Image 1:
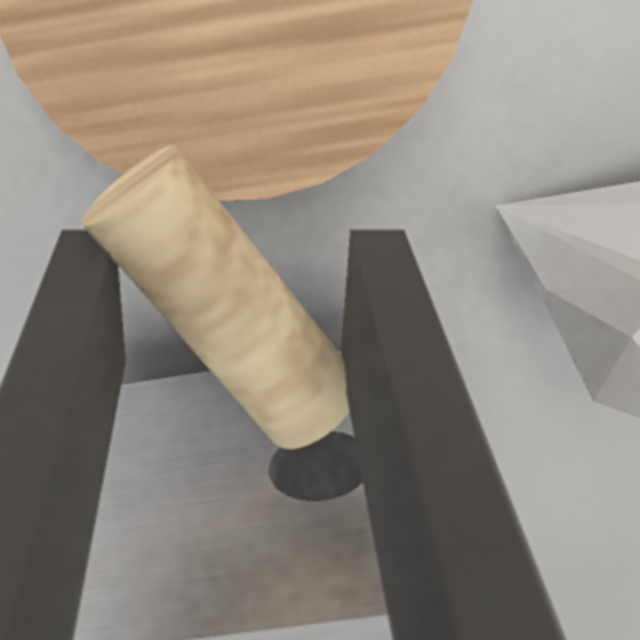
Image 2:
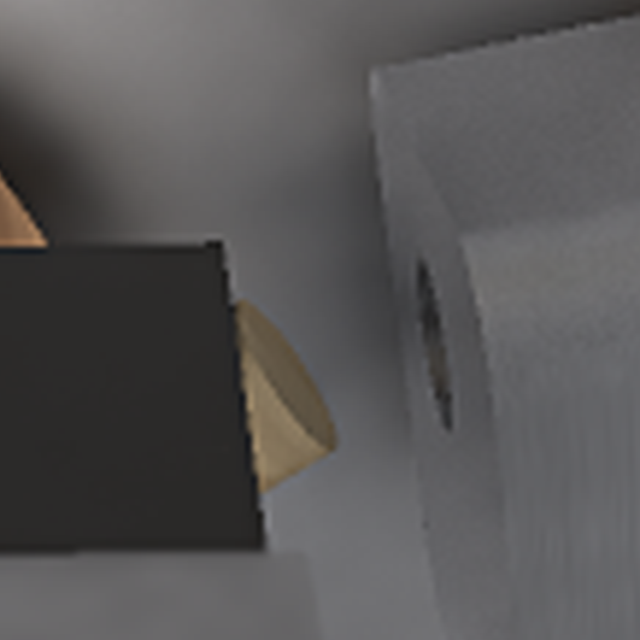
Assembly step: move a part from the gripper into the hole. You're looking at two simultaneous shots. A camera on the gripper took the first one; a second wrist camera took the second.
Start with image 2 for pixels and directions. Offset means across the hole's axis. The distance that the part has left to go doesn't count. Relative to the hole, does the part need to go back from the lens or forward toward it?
Back from the lens, 2.8 mm.
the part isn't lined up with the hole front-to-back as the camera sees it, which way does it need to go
back, away from the camera
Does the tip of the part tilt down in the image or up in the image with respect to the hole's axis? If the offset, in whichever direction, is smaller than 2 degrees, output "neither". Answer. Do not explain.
up
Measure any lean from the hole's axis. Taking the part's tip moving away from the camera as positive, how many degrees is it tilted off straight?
-14°
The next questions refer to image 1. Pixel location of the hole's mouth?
(319, 464)
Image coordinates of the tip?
(314, 407)
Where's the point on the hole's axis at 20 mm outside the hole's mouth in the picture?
(301, 361)
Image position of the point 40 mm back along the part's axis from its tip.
(146, 205)
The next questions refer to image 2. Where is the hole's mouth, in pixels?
(433, 342)
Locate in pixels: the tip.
(287, 374)
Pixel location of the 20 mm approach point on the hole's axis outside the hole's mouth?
(215, 381)
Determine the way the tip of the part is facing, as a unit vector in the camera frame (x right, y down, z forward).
[0.79, -0.51, -0.35]
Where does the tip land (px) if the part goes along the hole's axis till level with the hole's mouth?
(437, 347)
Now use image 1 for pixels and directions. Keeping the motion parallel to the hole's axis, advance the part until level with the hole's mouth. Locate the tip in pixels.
(325, 474)
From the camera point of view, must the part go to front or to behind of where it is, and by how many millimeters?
To behind, 2.7 mm
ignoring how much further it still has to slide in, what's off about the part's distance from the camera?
it's too close
